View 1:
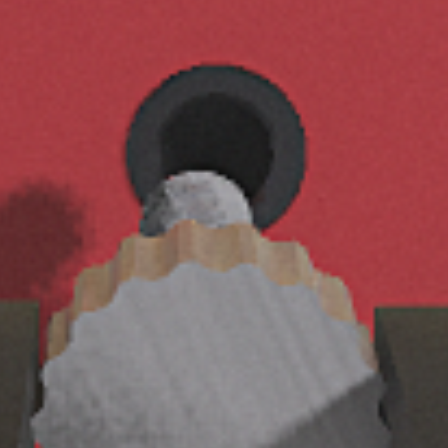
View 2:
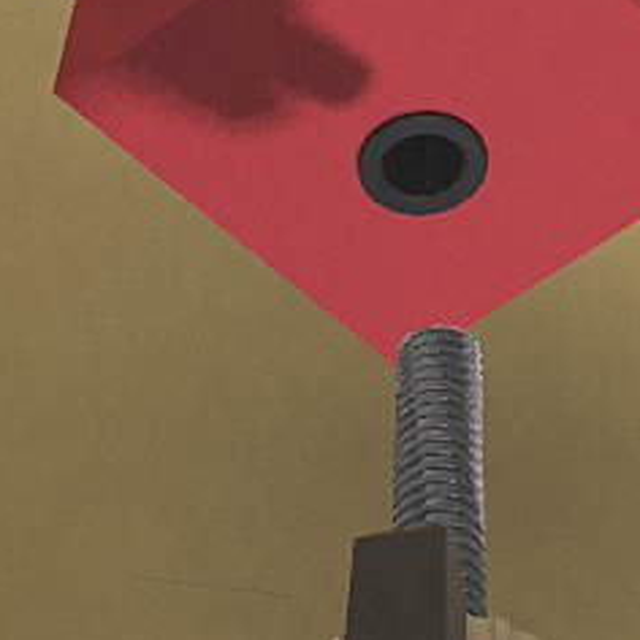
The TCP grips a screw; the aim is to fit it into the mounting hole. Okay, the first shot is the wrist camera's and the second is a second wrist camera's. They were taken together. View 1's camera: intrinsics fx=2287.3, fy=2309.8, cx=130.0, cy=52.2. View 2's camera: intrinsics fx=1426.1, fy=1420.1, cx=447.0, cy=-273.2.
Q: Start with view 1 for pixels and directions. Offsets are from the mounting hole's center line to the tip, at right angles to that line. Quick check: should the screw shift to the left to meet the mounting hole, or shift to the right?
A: It should shift to the right.

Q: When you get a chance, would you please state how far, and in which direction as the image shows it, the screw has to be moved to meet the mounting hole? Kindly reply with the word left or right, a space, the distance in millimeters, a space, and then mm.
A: right 2.4 mm

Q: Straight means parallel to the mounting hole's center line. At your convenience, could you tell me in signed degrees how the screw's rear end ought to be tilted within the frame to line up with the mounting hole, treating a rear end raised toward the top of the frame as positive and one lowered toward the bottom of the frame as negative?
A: +5°

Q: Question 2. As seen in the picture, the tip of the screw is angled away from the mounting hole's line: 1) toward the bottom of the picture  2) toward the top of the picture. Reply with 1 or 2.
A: 2

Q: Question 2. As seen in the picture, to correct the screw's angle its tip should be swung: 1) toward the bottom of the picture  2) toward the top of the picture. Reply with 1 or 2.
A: 1
